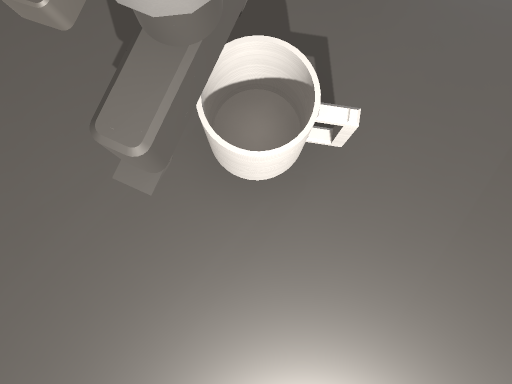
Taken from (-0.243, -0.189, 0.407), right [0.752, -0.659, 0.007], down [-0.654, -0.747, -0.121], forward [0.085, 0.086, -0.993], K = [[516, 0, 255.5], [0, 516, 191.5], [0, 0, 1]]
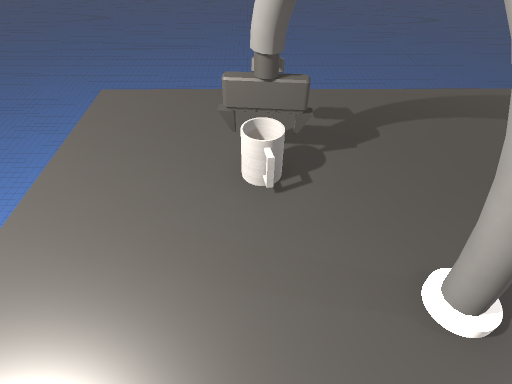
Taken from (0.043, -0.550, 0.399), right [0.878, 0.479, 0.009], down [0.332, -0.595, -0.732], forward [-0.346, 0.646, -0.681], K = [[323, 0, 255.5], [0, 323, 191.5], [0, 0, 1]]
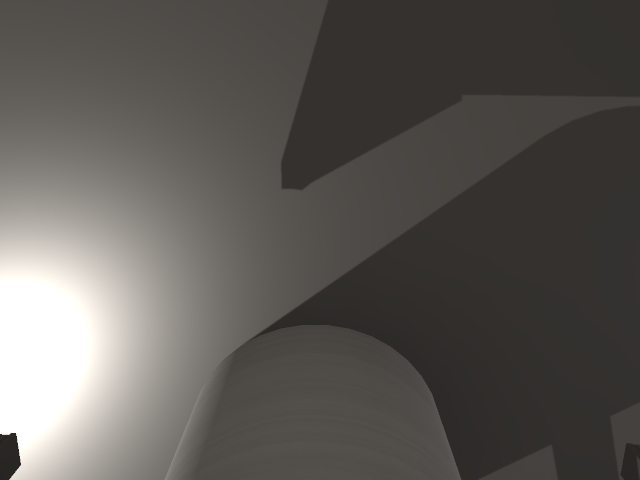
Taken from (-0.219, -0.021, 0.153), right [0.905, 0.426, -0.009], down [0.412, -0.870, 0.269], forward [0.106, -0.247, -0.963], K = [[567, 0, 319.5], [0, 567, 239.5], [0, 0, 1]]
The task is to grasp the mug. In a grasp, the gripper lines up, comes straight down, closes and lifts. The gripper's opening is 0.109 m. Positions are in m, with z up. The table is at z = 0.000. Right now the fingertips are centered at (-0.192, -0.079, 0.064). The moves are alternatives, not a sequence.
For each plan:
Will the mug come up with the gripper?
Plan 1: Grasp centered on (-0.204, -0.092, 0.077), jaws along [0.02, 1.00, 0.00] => No.
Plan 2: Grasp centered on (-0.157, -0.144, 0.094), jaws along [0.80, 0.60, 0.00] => No.
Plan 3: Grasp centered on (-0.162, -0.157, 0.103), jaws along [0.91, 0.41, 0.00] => No.
